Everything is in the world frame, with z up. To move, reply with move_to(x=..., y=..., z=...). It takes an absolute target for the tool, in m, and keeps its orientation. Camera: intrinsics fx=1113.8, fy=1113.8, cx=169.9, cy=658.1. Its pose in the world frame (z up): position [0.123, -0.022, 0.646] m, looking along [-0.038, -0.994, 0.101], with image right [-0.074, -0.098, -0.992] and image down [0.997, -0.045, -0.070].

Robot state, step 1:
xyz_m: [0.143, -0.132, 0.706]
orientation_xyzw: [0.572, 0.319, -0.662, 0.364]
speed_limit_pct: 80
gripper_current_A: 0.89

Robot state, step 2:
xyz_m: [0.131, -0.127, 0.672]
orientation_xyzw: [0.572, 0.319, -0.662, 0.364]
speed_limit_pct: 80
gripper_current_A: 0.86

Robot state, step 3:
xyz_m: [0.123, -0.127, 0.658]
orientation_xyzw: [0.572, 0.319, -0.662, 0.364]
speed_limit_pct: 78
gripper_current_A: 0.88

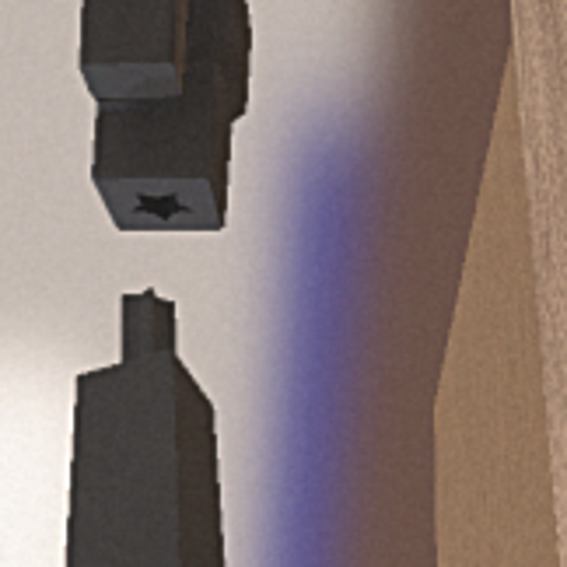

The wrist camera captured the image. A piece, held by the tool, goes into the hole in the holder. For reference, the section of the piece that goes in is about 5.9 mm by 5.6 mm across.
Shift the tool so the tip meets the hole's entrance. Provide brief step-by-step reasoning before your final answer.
Now at [0.123, -0.127, 0.658]
Move by [-0.011, -0.001, -0.001]
x: 0.123 - 0.011 = 0.112
y: -0.127 - 0.001 = -0.128
z: 0.658 - 0.001 = 0.657
Final answer: move_to(x=0.112, y=-0.128, z=0.657)
